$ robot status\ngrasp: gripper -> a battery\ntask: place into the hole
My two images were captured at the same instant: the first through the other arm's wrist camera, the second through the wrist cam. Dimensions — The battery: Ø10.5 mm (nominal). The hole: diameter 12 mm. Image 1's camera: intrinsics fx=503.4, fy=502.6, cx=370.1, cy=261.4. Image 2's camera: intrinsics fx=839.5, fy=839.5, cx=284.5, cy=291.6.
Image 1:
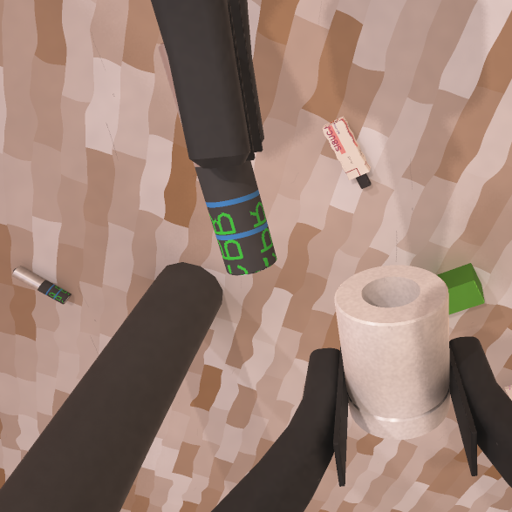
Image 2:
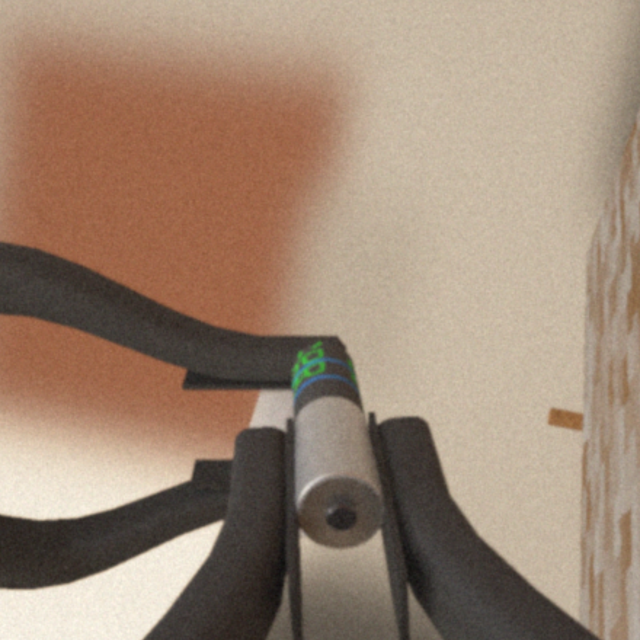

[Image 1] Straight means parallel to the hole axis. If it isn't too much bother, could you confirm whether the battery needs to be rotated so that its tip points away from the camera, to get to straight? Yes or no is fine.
Yes
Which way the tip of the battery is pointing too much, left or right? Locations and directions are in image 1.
It points too much to the right.
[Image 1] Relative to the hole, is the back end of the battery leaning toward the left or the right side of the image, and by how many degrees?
Toward the left side, 5 degrees
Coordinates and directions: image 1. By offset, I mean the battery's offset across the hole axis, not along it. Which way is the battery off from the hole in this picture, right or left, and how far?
Left, 27.2 mm
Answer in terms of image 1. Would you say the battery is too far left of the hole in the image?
Yes
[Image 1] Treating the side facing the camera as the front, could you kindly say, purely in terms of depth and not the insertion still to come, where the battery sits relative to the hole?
Behind it
